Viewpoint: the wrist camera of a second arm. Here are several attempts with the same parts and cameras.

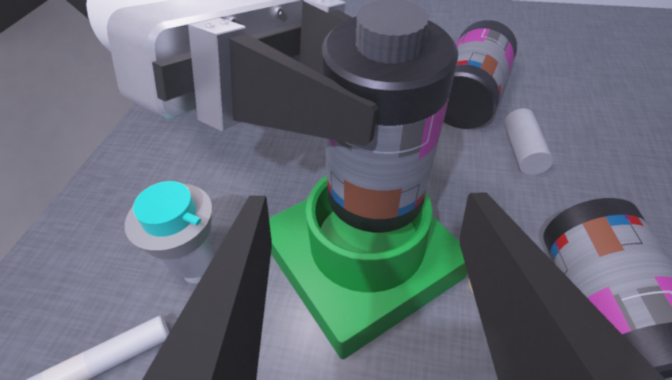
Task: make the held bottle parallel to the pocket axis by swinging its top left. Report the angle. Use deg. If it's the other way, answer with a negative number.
+1.8
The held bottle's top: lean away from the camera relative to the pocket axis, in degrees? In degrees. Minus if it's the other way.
-2.4

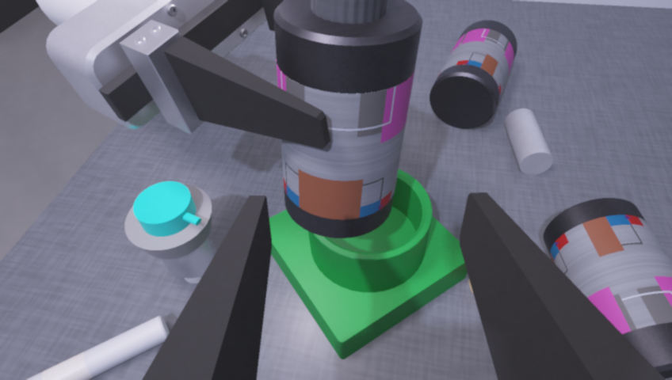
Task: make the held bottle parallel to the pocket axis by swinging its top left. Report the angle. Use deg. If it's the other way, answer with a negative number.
+4.0
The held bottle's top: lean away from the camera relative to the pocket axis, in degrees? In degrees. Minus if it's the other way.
+6.2

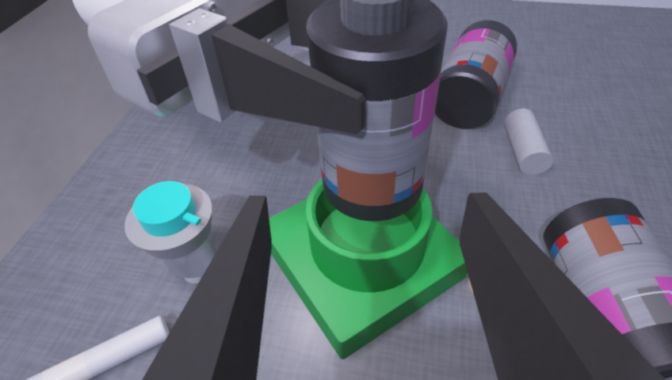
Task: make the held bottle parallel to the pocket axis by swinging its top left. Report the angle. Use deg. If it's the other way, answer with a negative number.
-0.5
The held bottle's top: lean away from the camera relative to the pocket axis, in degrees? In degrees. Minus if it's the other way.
-0.9
